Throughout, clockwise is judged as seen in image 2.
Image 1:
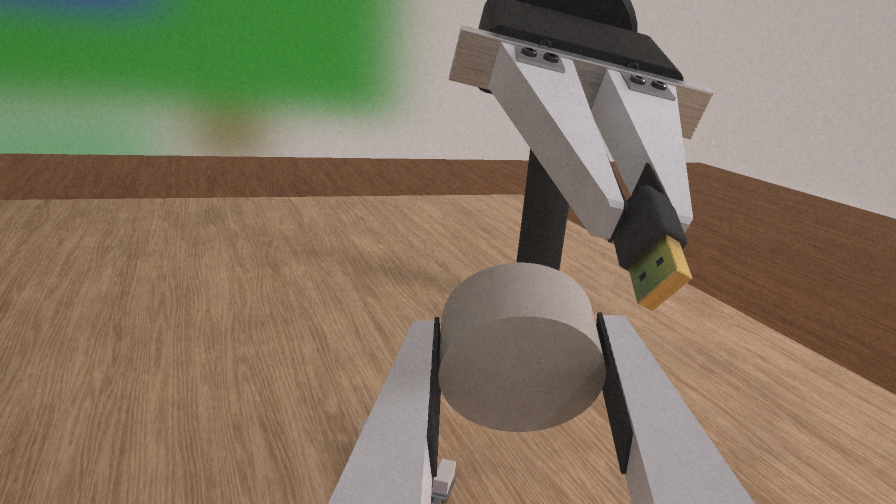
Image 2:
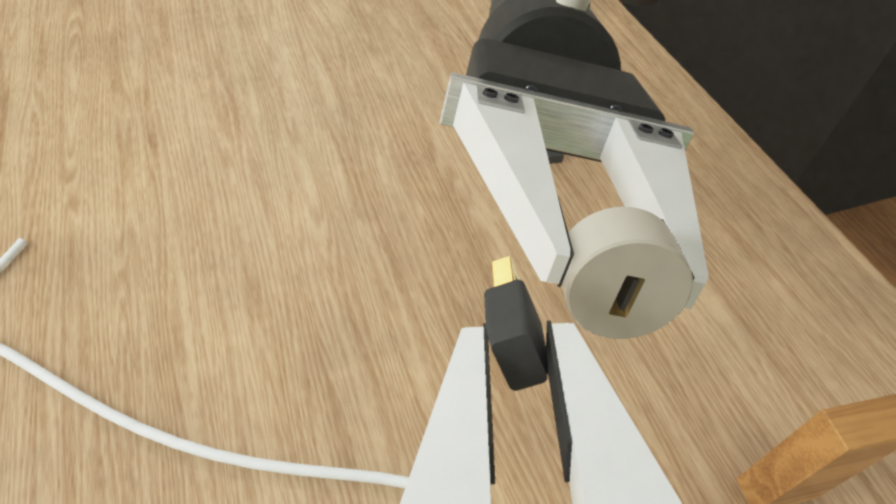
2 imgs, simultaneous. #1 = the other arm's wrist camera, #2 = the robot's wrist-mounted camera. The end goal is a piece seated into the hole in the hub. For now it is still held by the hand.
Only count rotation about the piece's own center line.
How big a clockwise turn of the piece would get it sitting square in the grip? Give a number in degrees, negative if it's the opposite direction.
+19
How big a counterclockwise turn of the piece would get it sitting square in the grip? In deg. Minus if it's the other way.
-19
